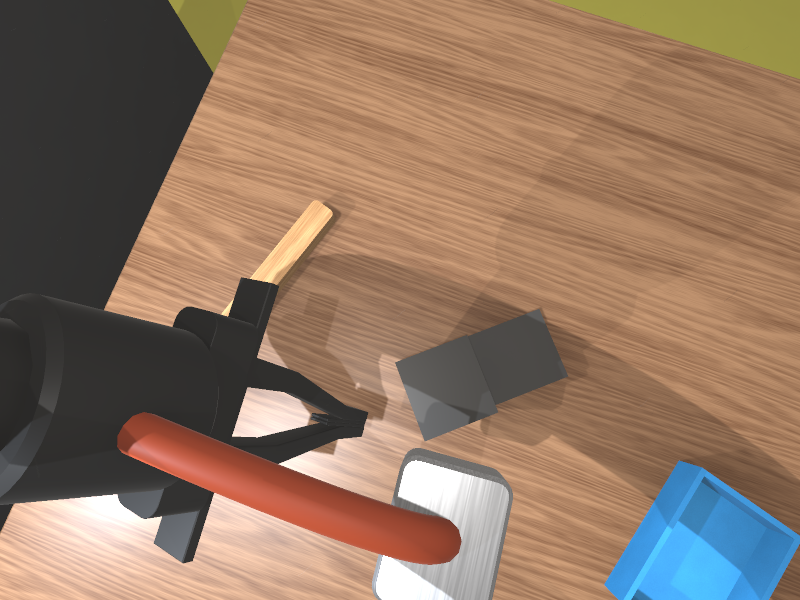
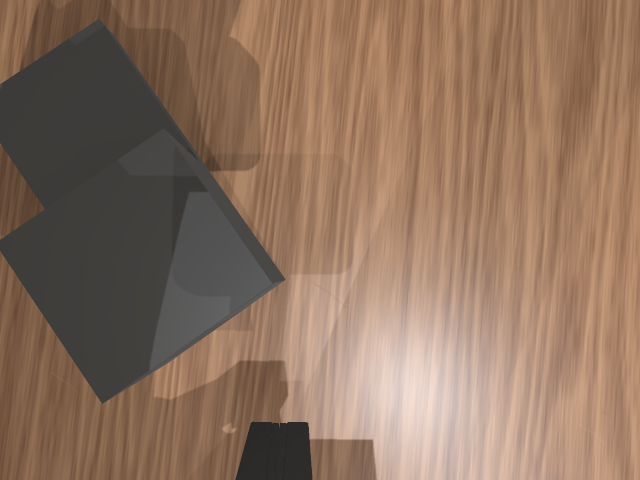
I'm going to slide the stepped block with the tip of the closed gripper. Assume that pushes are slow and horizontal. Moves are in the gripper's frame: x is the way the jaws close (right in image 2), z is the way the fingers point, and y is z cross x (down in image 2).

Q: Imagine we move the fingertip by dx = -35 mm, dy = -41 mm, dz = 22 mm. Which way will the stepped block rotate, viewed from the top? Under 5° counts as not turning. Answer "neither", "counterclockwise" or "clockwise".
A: neither

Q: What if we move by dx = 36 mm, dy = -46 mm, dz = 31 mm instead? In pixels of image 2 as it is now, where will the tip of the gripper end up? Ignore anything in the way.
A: (399, 249)
